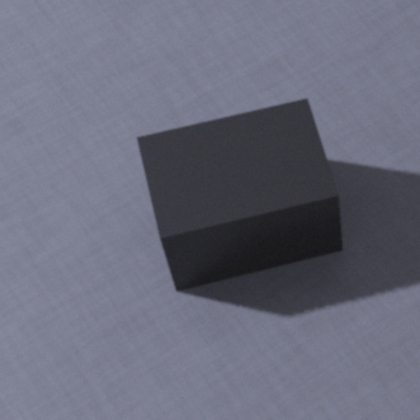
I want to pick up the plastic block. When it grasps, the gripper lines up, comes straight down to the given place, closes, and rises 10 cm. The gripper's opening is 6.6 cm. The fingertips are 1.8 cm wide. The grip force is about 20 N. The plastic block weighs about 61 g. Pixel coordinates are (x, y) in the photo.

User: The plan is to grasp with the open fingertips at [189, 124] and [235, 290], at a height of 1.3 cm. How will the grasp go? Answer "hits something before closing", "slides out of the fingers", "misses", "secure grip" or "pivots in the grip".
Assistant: secure grip
